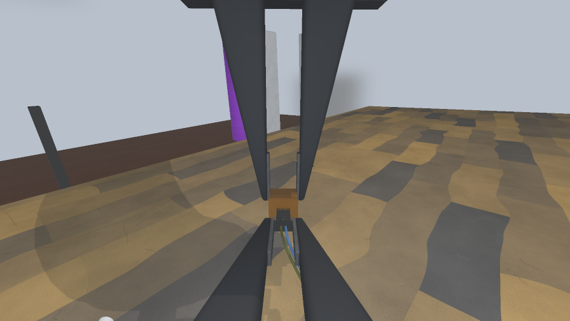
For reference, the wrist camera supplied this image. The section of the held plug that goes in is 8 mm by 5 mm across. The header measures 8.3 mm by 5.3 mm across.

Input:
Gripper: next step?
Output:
It's lined up and straight, so push it straight in.
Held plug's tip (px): (283, 213)
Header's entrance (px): (283, 212)
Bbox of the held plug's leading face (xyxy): [276, 209, 290, 217]
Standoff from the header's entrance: 2.5 mm
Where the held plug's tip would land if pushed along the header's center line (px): (283, 211)
